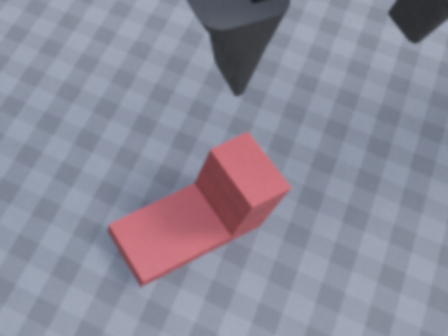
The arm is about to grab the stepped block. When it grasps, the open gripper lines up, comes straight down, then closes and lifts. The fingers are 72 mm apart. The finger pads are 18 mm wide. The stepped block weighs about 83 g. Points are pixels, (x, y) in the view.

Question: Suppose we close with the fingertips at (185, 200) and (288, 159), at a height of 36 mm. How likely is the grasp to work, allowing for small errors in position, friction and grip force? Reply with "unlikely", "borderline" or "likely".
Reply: likely
